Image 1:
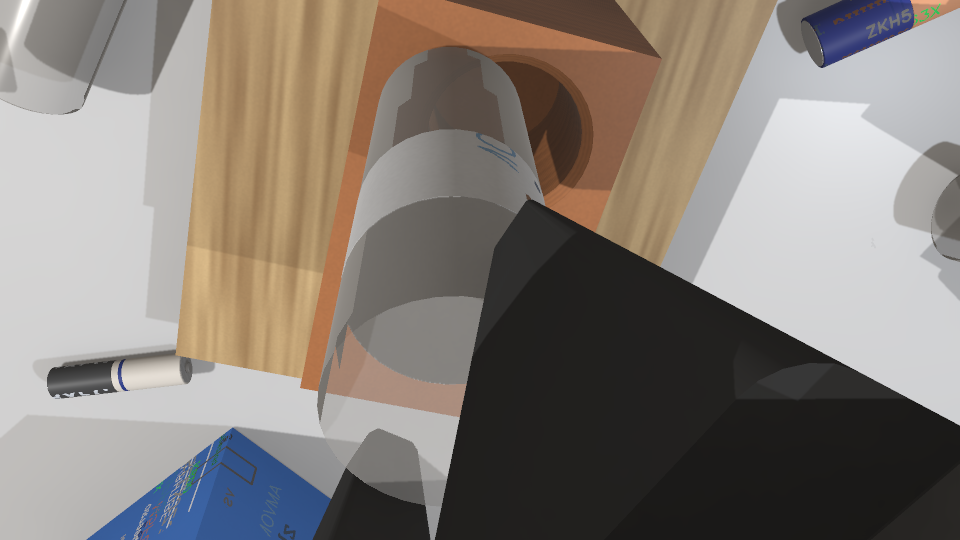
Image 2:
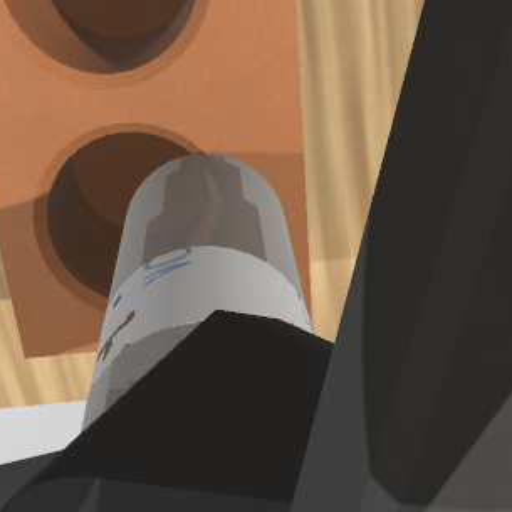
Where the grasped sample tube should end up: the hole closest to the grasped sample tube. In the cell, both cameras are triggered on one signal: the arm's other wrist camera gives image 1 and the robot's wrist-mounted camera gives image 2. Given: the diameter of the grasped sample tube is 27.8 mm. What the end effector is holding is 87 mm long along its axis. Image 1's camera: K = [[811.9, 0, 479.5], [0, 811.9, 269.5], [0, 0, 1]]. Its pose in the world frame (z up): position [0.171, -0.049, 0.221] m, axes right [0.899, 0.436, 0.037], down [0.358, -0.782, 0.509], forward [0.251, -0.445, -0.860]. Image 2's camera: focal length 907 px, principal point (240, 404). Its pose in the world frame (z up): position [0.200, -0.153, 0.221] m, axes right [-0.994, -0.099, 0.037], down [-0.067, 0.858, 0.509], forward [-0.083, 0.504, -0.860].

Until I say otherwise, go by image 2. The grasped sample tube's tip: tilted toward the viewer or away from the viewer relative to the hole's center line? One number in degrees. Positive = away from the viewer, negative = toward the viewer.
0
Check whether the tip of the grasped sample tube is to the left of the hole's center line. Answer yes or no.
no
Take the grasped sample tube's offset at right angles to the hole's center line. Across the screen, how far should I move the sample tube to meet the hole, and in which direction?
12 mm to the left
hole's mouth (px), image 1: (505, 141)
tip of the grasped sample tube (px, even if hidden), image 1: (449, 116)
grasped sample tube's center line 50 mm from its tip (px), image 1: (451, 239)
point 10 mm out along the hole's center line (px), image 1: (508, 161)
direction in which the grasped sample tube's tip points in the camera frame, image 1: [-0.04, -0.51, 0.86]
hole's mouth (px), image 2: (135, 225)
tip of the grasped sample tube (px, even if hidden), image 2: (205, 232)
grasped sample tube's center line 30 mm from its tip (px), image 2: (206, 304)
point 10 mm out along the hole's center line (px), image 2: (131, 246)
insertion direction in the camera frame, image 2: [-0.04, -0.51, 0.86]
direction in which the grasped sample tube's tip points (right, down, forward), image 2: [-0.04, -0.51, 0.86]
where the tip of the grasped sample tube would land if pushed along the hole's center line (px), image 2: (205, 231)
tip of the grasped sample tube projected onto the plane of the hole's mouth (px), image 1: (449, 116)
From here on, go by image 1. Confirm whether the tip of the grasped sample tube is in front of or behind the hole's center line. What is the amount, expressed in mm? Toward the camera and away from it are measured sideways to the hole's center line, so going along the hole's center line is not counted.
in front, 6 mm
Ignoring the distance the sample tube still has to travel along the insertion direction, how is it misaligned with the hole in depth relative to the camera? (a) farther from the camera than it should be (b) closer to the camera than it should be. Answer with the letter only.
b
